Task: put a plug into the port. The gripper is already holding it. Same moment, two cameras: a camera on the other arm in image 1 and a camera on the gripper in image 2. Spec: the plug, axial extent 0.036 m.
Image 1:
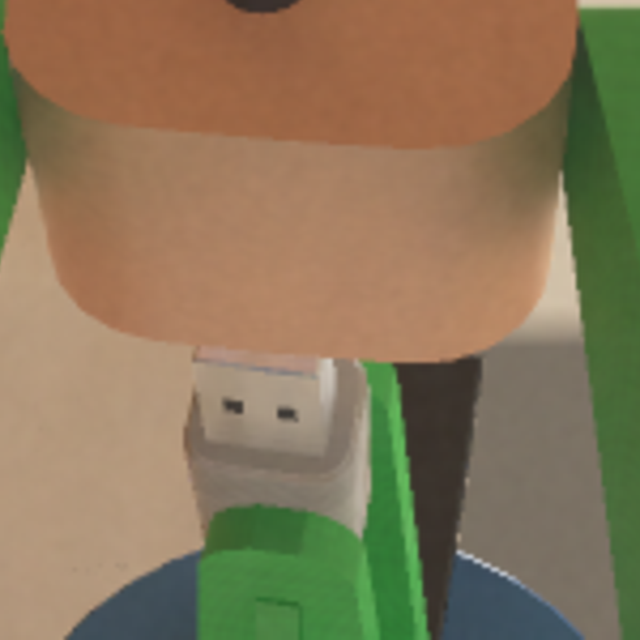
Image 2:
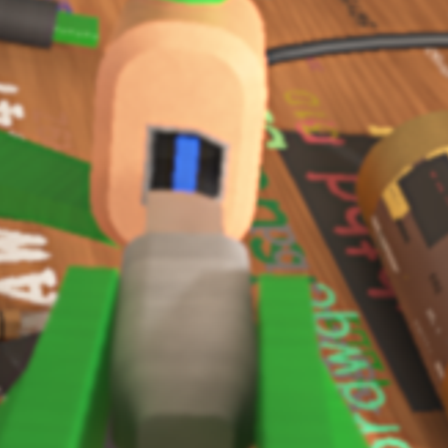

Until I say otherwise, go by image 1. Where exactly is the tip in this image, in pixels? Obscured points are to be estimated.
[266, 321]

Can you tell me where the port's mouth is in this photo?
[278, 228]

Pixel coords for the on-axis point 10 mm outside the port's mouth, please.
[284, 320]

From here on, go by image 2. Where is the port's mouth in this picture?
[185, 168]

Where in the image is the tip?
[184, 227]

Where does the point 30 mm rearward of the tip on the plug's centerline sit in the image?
[184, 404]

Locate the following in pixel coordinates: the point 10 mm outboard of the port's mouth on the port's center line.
[180, 209]

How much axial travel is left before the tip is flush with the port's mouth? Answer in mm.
11.2 mm

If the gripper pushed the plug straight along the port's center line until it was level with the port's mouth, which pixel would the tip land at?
[190, 180]

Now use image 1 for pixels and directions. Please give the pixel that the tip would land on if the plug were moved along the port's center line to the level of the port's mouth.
[258, 219]

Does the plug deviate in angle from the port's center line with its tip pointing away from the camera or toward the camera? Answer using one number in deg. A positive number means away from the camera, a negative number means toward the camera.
-2.8

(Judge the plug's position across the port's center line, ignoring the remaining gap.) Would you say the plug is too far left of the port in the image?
Yes

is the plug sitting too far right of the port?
no

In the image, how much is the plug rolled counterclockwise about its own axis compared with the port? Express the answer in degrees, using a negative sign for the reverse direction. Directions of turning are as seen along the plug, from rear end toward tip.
3.2

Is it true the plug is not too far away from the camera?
No

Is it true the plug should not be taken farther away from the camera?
Yes

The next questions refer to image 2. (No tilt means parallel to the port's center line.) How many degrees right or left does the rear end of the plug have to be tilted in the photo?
2.9° left.

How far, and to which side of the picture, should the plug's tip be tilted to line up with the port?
2.9° to the right

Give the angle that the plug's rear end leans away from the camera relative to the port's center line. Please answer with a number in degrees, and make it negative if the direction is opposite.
-0.5
